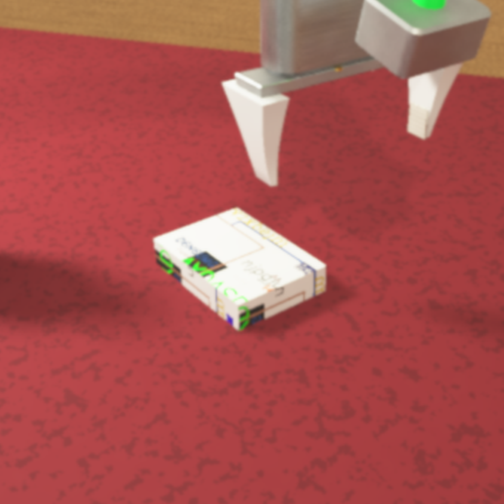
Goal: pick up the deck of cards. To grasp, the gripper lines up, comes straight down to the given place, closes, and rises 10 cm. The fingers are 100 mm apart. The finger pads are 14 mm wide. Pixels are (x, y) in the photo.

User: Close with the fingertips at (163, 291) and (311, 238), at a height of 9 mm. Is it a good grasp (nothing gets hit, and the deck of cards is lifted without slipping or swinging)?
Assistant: Yes
